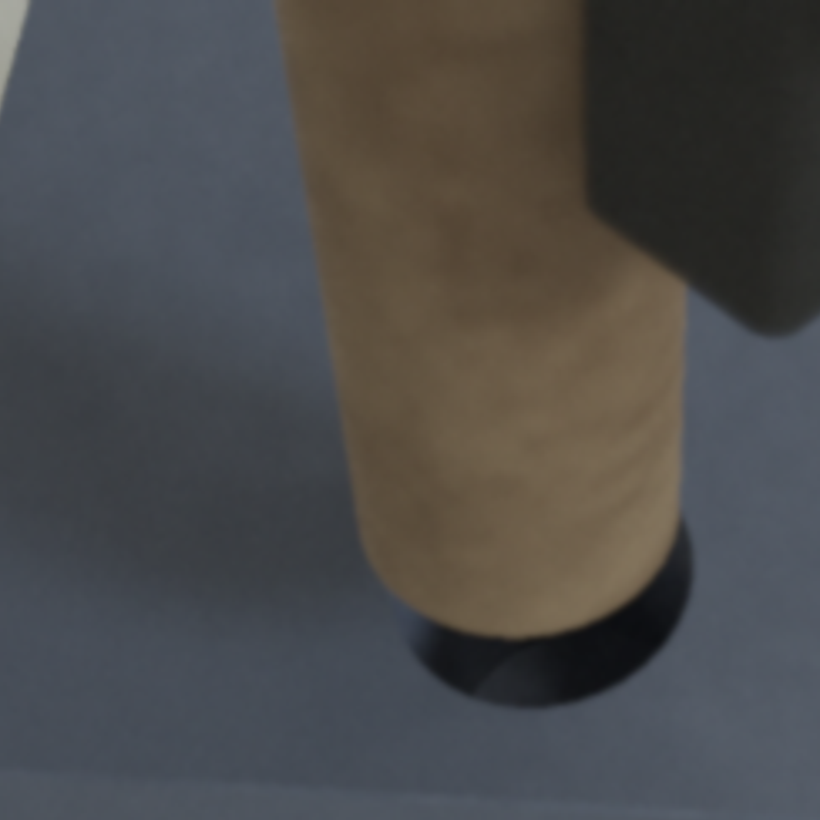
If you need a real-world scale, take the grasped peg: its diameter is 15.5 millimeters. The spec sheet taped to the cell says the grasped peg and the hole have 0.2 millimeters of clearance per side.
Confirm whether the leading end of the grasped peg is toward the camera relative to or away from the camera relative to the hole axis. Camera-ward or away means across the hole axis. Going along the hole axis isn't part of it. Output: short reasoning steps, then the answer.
Tip at (519, 532), hole at (540, 572)
Gap along the axis ≈ 5.9 mm
Pushed straight in, it lands at (535, 591)
Its miss has a component of 17.5 px toward the camera
Scale that way ≈ 16.62 px/mm
Offset = 17.5 / 16.62 = 1.1 mm
Final answer: toward
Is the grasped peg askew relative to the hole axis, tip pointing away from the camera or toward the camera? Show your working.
If it were straight, the grasped peg would be seen about 33° from end-on
It's seen about 39° from end-on
Its top leans 39 - 33 = 6° away from the camera, so its tip points toward the camera
Final answer: toward
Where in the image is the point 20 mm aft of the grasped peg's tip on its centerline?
(500, 229)
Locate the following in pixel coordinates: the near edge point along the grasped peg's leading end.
(544, 624)
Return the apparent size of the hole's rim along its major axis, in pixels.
306
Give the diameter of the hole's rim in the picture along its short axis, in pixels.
260
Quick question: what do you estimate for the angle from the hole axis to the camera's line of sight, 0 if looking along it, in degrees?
31
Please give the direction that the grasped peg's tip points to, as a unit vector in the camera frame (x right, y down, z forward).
[0.07, 0.52, 0.85]
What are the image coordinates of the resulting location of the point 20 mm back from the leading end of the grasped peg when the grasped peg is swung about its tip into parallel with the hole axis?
(454, 276)
